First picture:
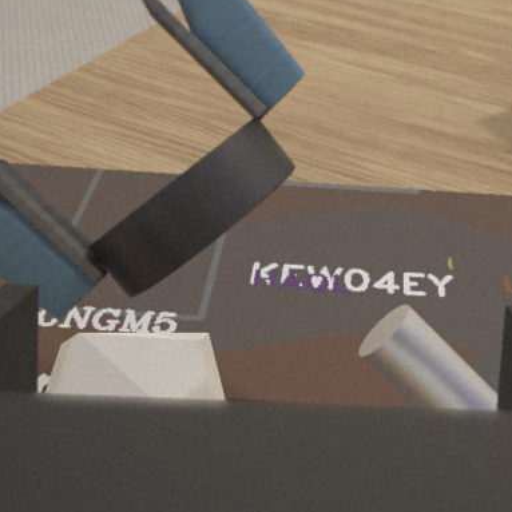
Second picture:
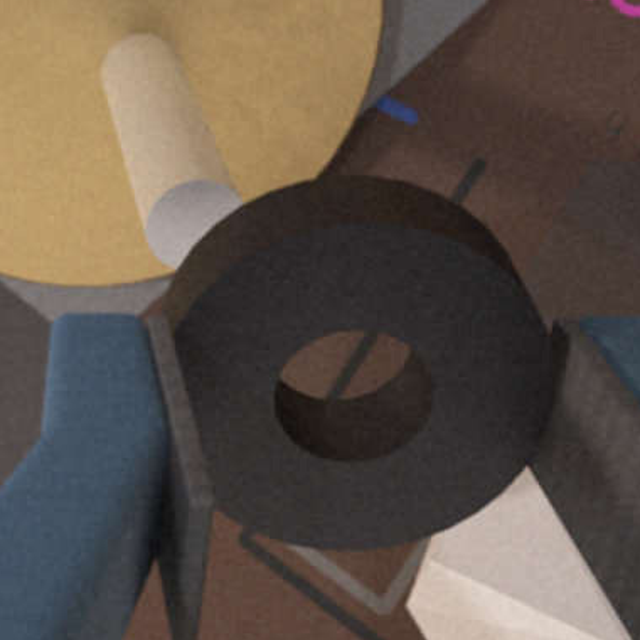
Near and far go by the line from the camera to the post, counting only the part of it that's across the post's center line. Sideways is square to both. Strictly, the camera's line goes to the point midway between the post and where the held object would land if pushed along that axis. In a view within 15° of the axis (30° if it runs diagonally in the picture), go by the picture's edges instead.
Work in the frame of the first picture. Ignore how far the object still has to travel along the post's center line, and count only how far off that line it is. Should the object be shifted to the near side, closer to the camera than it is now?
No
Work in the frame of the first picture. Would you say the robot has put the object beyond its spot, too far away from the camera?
No
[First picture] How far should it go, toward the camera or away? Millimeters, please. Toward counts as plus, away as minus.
-4.3 mm
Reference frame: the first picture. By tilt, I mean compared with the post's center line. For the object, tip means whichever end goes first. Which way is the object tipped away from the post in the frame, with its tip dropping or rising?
dropping
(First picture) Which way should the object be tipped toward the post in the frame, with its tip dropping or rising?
rising
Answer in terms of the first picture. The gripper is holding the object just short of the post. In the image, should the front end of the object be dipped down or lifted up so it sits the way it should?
up
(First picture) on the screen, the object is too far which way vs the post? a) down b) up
a
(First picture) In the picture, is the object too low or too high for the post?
It's too low in the picture.
